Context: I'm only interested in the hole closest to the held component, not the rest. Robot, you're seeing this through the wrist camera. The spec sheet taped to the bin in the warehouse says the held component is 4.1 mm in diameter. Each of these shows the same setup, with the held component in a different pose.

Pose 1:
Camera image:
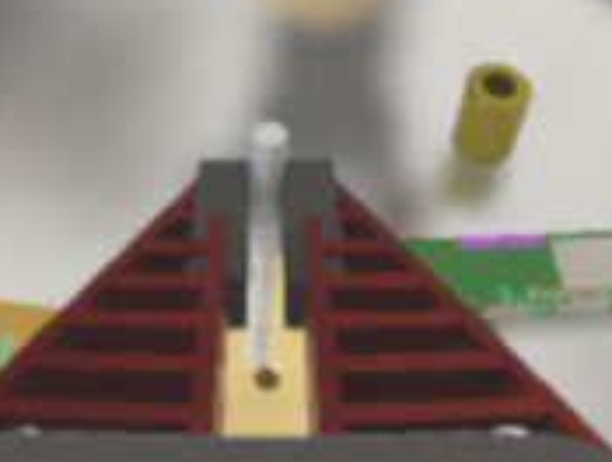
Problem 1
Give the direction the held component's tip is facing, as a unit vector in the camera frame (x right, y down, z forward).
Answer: [-0.04, 0.73, 0.68]

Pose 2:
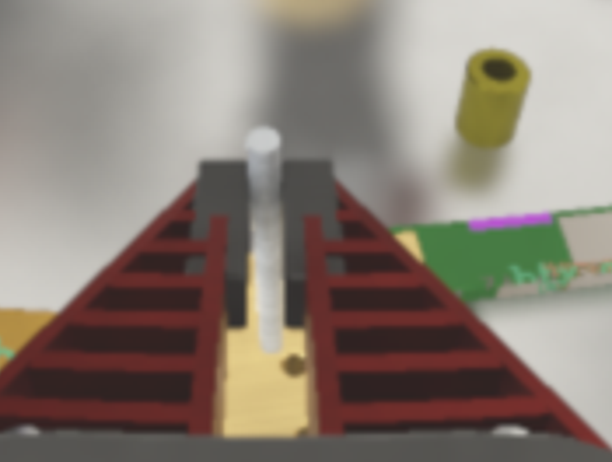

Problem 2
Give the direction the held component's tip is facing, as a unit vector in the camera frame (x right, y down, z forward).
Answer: [0.03, 0.67, 0.74]

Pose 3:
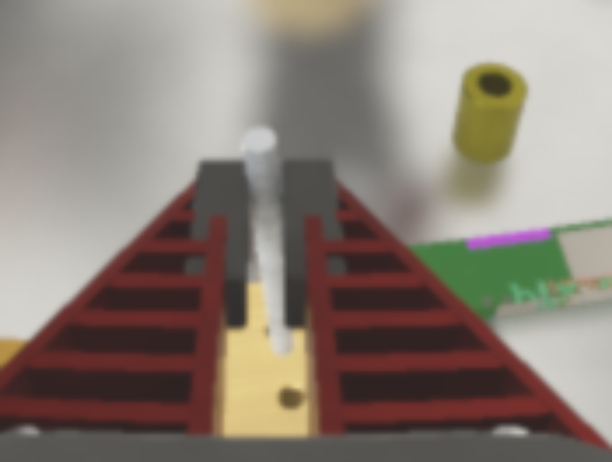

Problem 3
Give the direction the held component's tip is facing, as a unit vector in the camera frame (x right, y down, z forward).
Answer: [0.07, 0.68, 0.73]

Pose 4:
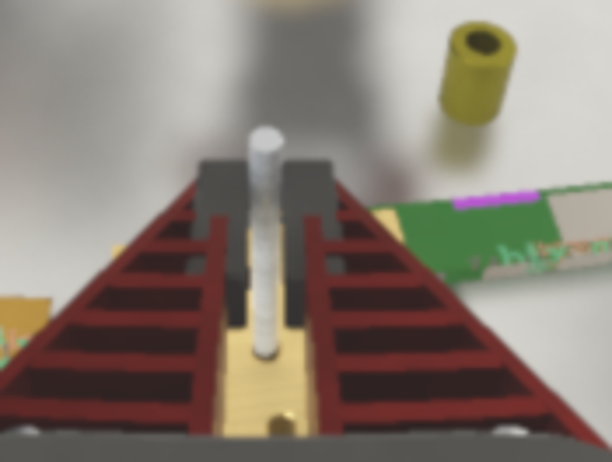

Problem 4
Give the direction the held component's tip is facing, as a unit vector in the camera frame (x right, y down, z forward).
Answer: [0.00, 0.68, 0.74]
